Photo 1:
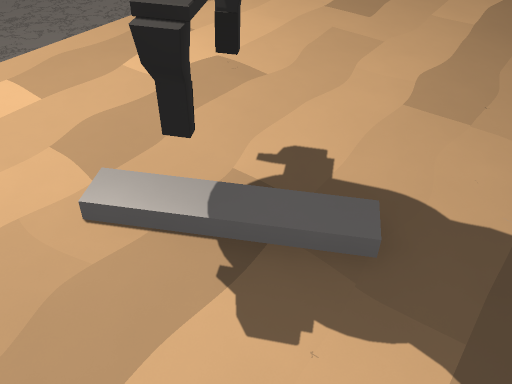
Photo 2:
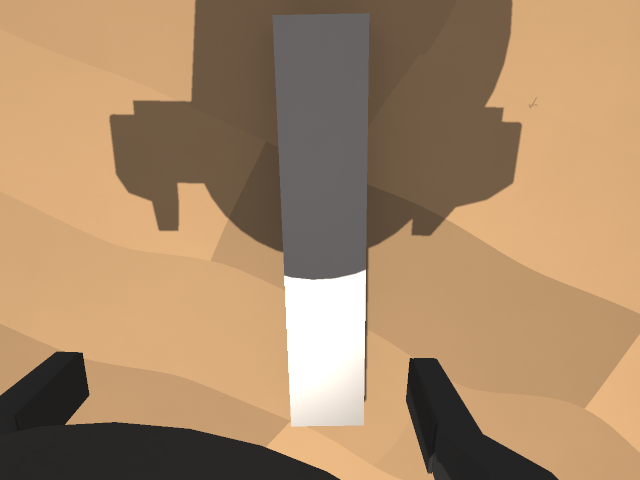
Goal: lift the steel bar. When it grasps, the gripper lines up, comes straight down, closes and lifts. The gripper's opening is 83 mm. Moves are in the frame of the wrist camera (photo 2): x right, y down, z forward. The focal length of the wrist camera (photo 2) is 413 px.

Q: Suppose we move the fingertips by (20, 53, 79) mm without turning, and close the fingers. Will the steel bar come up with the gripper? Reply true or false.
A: false

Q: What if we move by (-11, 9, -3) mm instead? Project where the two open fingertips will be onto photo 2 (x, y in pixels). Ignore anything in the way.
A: (38, 413) and (367, 418)

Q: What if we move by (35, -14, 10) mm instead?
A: (230, 314) and (523, 319)
